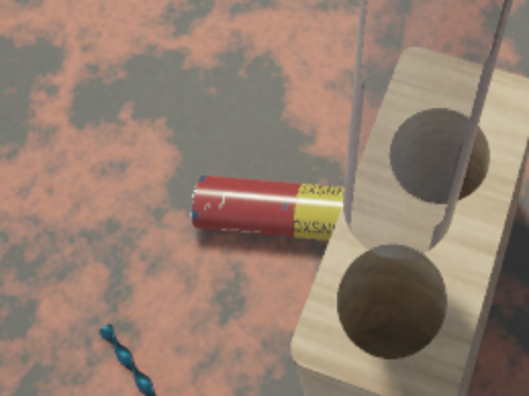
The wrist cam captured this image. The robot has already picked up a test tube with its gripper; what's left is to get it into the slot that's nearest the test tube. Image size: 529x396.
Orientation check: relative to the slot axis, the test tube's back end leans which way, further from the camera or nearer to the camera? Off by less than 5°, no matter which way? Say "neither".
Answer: neither
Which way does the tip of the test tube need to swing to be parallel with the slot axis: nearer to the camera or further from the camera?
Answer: Further
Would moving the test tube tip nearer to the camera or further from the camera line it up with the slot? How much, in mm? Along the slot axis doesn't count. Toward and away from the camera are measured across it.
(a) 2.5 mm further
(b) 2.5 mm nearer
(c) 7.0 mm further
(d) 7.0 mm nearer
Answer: d
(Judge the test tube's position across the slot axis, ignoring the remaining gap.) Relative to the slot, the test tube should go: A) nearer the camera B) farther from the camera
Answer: A
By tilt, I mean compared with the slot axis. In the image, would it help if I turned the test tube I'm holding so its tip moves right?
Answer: Yes
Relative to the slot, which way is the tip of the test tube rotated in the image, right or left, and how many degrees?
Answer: Left, 5 degrees
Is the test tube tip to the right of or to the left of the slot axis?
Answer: Right
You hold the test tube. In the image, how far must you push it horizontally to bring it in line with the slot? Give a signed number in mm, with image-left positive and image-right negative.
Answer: +1.9 mm
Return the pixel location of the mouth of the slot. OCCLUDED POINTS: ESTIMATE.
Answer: (391, 299)
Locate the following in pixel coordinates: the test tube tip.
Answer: (398, 205)
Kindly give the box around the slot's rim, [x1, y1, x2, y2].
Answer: [336, 244, 447, 359]
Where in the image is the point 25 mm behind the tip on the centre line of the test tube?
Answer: (409, 143)
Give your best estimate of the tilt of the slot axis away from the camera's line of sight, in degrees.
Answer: 17
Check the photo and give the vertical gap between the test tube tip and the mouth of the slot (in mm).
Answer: 32.9
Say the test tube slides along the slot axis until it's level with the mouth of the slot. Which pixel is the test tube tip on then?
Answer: (399, 265)
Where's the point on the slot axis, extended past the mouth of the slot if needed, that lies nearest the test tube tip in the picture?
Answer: (389, 242)
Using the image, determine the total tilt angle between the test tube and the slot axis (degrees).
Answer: 5
